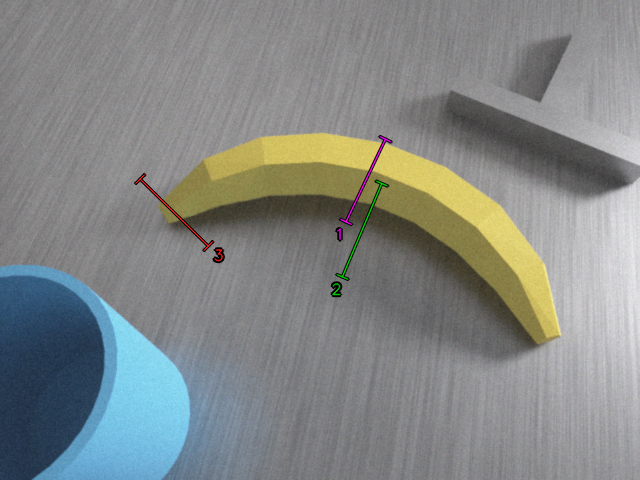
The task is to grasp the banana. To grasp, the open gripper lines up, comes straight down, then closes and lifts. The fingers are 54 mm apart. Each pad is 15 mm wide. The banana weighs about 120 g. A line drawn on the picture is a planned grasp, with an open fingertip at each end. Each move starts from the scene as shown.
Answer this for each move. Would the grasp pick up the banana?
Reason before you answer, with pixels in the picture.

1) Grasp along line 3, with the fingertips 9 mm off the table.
Open fingertips: [140, 179] and [208, 246]
Way in: clear.
The fingers overlap it by 6 mm from their tips.
They meet a corner or a slope.
That's too steep for friction to hold.
Answer: No.

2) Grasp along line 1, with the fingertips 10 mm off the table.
Open fingertips: [346, 221] and [385, 139]
Way in: clear.
The fingers overlap it by 20 mm from their tips.
Width at the pads: 36 mm
Once gripped, the pads press on it about 5° from head-on.
Weight: about 120 g
Center of mass: [370, 196], 13 mm horizontally from the middle of where it's gripped
The pads can hold that.
Answer: Yes.
